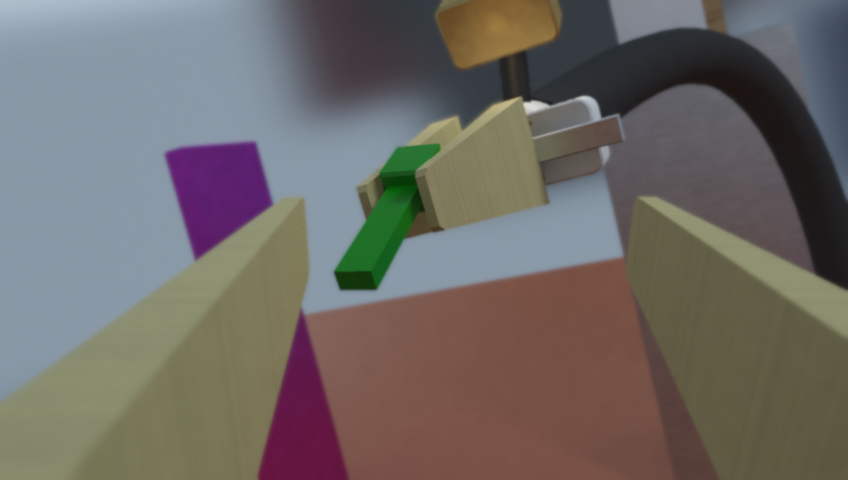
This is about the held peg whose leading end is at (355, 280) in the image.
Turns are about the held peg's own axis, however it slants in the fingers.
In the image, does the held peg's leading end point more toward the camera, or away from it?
toward
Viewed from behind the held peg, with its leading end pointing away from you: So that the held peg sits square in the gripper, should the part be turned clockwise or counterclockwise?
clockwise
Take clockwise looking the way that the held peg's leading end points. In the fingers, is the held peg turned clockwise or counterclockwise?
counterclockwise
